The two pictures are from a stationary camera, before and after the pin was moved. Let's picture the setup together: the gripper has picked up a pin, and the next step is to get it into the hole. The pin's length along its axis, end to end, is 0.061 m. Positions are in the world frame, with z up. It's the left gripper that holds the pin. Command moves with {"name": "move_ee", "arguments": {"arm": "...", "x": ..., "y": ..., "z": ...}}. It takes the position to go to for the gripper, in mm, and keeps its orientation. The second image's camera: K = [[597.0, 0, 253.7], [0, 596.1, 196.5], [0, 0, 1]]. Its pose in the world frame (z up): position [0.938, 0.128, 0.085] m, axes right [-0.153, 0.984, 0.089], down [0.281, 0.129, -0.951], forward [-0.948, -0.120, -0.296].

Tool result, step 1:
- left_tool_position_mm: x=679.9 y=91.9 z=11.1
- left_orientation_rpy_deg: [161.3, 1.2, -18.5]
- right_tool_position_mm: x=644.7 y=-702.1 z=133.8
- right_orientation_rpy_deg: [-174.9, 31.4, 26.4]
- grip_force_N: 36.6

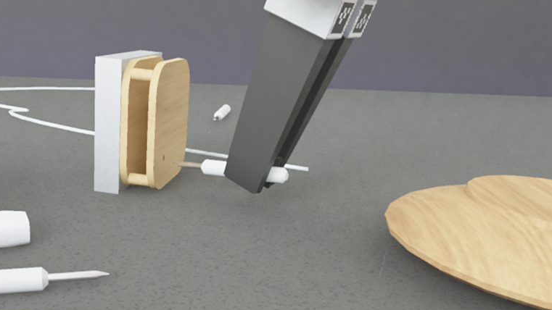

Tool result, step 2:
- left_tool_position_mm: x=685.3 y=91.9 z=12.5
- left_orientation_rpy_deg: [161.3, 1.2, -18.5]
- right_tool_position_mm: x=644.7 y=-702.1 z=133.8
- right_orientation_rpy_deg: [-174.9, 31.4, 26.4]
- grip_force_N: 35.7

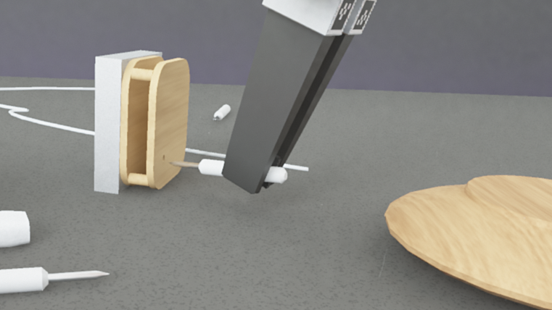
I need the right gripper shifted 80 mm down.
{"name": "move_ee", "arguments": {"arm": "right", "x": 644.7, "y": -702.1, "z": 53.8}}
